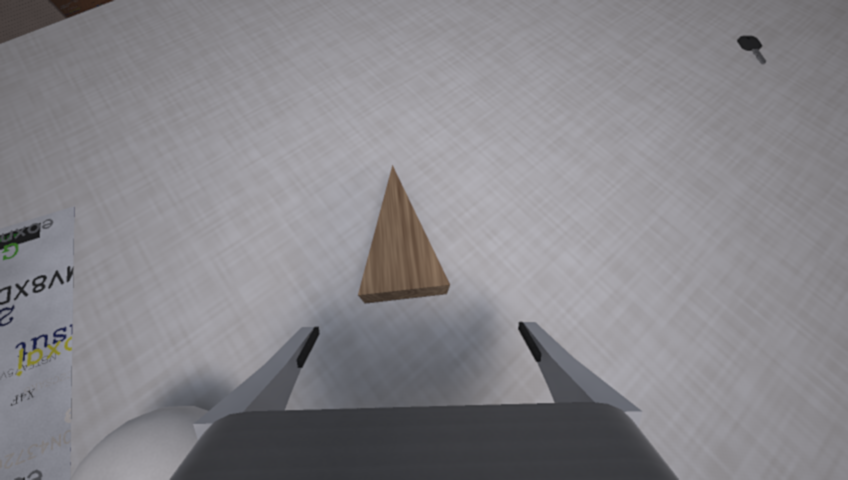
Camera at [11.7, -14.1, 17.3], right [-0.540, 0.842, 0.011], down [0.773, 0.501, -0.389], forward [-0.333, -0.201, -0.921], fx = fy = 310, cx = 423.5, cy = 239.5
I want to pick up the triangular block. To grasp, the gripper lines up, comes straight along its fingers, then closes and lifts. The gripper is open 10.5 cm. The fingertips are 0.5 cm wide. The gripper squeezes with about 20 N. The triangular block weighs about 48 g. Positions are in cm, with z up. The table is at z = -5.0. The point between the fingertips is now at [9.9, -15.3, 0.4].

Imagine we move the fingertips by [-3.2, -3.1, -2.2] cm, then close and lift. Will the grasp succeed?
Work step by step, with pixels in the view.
Open fingertips: [324, 264] and [486, 261]
Their height above the table: 3.1 cm
Way in: clear.
Between the pads: nothing. They close 0.3 cm short of it.
Answer: No
